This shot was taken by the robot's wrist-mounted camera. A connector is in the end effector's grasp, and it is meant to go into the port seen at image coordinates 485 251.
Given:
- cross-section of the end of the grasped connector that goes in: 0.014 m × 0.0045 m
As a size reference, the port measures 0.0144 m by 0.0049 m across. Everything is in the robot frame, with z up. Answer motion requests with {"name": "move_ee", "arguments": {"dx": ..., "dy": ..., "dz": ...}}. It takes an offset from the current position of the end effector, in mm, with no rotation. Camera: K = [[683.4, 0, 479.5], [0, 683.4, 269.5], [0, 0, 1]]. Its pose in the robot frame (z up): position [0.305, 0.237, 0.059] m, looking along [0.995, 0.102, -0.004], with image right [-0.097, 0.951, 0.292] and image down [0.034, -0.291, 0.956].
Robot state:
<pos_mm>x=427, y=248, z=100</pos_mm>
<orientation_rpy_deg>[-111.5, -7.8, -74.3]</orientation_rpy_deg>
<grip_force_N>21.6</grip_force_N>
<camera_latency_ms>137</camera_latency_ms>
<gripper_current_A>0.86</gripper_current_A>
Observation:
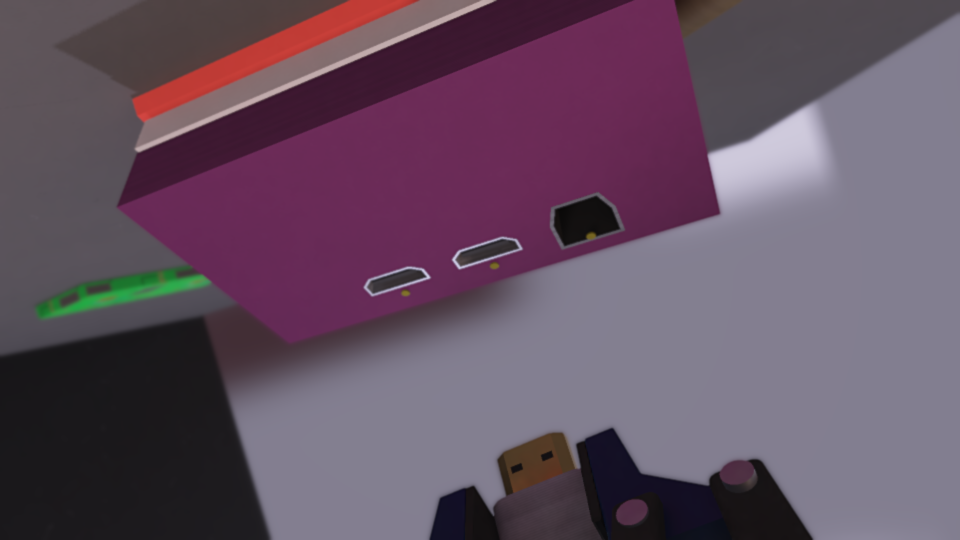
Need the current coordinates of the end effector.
x=427, y=248, z=100
